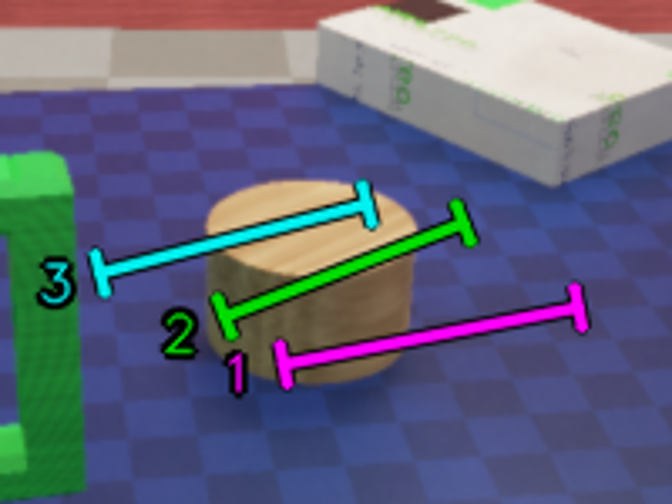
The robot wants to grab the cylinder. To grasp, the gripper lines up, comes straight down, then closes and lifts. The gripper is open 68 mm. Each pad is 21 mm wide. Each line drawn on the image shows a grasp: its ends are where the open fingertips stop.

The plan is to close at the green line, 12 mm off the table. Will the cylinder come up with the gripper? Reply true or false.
true
